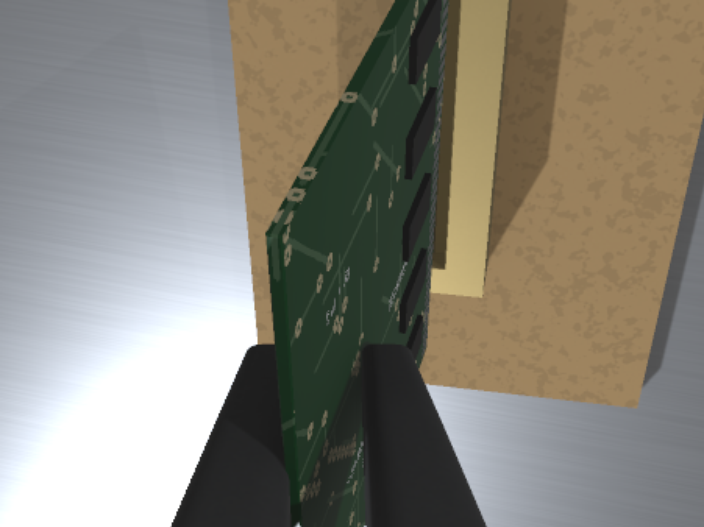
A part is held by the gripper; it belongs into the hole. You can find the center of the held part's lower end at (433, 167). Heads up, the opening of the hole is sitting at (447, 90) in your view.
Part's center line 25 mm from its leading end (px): (392, 266)
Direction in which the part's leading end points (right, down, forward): [0.29, -0.69, 0.66]
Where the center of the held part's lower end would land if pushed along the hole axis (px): (457, 73)
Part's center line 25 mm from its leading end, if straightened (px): (410, 256)
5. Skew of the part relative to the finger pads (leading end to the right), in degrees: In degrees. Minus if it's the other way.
17
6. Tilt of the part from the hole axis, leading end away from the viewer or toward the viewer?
Toward
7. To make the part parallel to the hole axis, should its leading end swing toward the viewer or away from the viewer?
Away
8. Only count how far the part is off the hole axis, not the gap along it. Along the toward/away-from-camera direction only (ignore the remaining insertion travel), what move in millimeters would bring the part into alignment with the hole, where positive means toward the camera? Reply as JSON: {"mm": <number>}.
{"mm": -3.7}
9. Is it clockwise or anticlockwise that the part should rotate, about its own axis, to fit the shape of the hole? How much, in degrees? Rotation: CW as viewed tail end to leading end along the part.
1 degree anticlockwise
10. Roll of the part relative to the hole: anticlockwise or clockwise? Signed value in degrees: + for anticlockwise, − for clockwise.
-1
